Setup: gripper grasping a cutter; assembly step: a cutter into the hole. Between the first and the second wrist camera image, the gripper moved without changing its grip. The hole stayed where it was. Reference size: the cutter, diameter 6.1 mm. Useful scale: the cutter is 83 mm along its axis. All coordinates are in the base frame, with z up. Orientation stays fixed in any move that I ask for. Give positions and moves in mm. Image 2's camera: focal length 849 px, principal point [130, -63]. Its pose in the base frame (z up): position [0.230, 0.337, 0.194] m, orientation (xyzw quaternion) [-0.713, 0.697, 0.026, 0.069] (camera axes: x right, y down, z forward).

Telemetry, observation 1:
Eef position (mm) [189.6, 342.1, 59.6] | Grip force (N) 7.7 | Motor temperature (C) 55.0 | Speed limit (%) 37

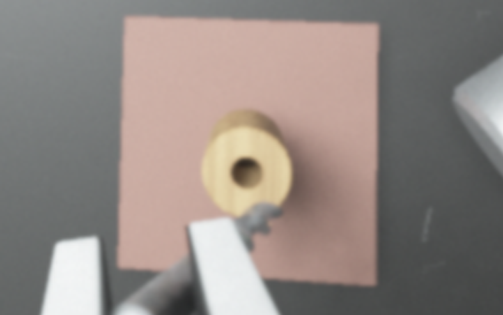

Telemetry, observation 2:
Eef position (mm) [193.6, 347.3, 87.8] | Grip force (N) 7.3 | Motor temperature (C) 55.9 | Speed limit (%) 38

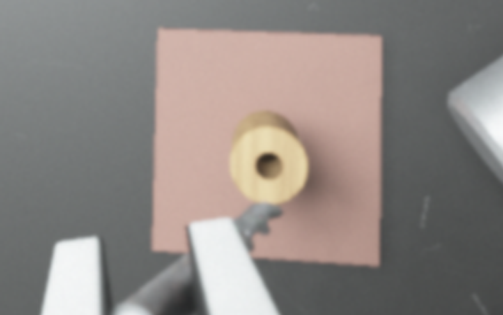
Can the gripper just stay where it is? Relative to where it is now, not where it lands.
[0.0, 0.0, 0.0]

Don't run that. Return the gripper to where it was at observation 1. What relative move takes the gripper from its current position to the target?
[-4.0, -5.2, -28.2]

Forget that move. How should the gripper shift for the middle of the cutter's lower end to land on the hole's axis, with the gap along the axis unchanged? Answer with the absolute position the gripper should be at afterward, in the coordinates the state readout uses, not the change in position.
[196.4, 346.3, 87.8]
